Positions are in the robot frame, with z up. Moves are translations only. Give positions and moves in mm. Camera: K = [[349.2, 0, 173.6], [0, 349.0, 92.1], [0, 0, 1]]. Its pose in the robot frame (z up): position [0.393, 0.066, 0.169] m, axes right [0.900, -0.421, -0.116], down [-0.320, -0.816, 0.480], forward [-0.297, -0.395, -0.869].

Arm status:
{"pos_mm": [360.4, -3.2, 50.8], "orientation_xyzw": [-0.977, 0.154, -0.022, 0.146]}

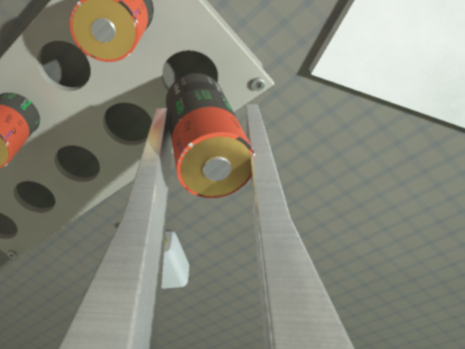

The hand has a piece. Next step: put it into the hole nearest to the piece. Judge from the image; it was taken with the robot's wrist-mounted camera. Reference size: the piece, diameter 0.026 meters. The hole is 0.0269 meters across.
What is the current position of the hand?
[360.4, -3.2, 50.8]
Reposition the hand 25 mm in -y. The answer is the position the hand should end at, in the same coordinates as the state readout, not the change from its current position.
[360.4, -28.2, 50.8]
